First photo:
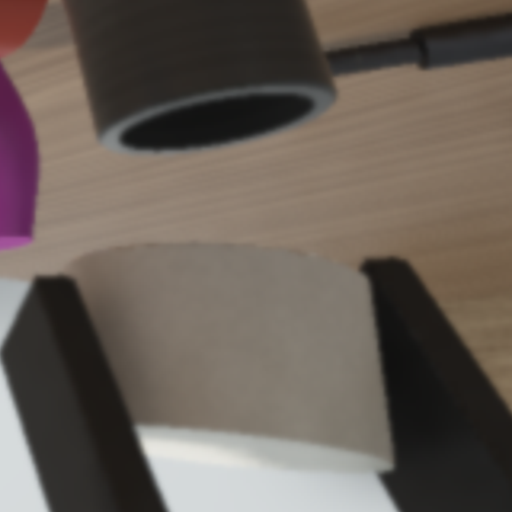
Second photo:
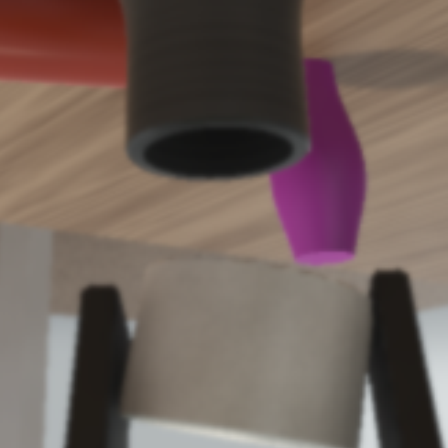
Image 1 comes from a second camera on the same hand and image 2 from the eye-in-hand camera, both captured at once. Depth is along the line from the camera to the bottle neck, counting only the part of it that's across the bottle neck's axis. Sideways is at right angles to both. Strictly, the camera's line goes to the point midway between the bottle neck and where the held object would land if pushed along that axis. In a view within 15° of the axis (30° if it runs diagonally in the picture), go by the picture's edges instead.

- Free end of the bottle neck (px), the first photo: [213, 124]
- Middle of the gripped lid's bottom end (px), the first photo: [205, 278]
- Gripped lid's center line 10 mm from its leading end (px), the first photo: [213, 386]
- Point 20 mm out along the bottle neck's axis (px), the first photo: [281, 361]
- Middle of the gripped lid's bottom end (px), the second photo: [259, 287]
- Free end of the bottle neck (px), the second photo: [218, 154]
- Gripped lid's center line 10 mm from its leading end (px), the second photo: [245, 380]
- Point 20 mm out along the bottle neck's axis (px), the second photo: [226, 359]
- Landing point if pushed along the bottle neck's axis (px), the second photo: [254, 192]
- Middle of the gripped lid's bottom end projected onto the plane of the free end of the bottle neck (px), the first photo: [176, 167]
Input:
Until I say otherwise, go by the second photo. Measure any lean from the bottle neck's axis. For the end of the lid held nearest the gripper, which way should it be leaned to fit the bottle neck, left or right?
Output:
right
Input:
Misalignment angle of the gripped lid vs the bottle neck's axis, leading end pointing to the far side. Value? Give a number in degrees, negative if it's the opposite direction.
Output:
1
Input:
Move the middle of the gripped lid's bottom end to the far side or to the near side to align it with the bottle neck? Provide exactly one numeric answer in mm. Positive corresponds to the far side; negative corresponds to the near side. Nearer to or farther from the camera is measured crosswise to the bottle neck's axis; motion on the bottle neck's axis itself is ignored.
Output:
-14
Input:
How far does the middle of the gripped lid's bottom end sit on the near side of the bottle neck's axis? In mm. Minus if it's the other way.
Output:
-14
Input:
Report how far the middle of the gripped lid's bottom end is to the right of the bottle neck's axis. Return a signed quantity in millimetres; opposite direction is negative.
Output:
4
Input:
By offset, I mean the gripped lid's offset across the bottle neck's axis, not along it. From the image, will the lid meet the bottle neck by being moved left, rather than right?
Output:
Yes
